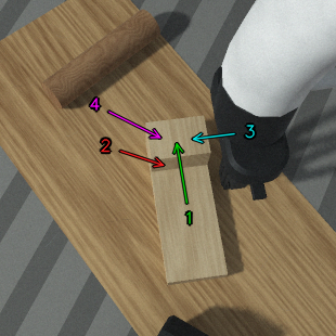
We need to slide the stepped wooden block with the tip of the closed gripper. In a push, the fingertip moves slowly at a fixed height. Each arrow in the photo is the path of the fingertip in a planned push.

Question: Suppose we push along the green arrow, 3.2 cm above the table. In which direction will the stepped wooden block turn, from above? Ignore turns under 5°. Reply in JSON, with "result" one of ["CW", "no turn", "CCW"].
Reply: {"result": "no turn"}
